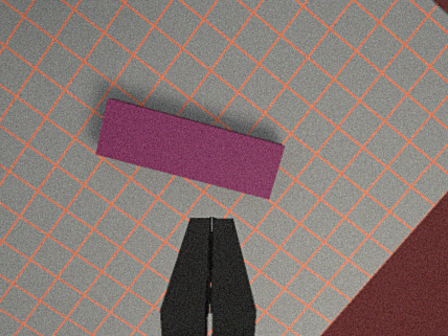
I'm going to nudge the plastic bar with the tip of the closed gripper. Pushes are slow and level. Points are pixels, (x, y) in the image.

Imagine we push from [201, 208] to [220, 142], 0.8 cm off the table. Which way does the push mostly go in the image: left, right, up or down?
up

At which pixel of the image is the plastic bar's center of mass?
[191, 148]

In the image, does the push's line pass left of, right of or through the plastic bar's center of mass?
Right of it

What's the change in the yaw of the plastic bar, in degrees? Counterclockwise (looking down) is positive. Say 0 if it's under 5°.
31
